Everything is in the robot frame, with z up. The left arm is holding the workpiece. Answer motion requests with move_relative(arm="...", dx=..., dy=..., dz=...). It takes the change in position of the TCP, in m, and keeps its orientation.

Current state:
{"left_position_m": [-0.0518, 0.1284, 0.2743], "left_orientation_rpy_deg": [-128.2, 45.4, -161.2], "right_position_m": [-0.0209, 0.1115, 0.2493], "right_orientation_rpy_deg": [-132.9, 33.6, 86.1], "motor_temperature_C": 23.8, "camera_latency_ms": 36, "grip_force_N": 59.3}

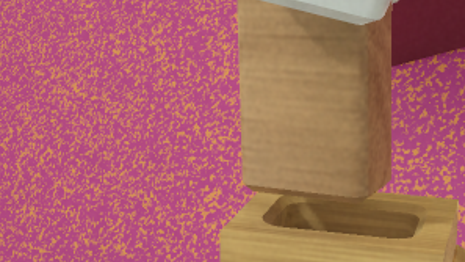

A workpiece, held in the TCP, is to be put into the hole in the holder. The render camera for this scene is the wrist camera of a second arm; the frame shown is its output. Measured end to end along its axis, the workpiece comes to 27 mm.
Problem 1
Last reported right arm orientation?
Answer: [-132.9, 33.6, 86.1]
